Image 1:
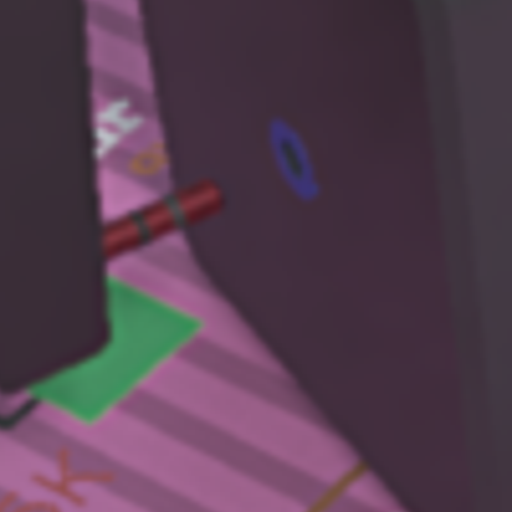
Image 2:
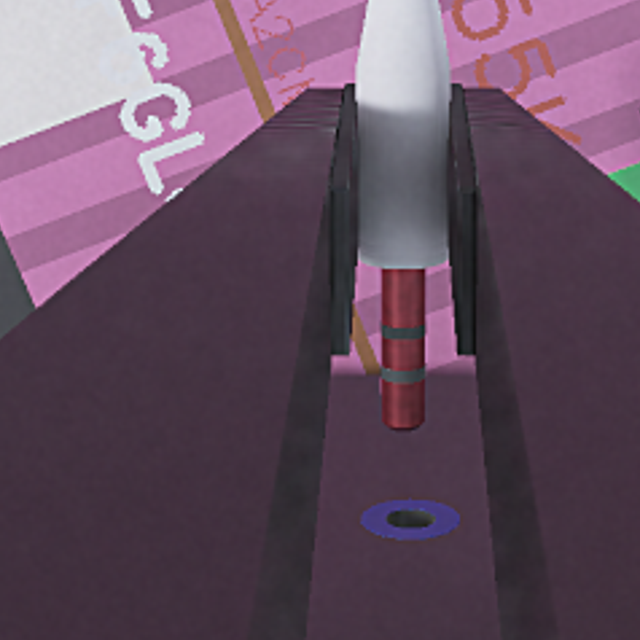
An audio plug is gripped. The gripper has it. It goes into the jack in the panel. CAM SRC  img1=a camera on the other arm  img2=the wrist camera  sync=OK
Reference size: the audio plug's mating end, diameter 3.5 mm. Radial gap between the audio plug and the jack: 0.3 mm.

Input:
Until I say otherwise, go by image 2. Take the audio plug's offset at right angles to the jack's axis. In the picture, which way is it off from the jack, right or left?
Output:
left
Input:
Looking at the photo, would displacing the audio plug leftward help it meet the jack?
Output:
No
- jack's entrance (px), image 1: (292, 159)
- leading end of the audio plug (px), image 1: (217, 193)
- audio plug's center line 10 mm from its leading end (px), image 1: (119, 236)
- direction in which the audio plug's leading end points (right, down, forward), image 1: [0.82, -0.40, 0.41]
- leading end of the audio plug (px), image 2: (403, 426)
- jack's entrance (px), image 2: (410, 519)
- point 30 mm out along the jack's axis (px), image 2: (411, 156)
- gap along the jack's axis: 8.1 mm
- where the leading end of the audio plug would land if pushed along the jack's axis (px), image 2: (403, 521)
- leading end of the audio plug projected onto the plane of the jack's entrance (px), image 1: (295, 159)
